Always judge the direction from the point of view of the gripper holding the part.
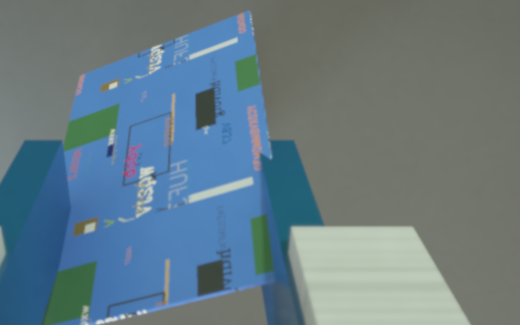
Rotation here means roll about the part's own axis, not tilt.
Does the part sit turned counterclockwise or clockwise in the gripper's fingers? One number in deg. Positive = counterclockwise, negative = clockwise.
+24
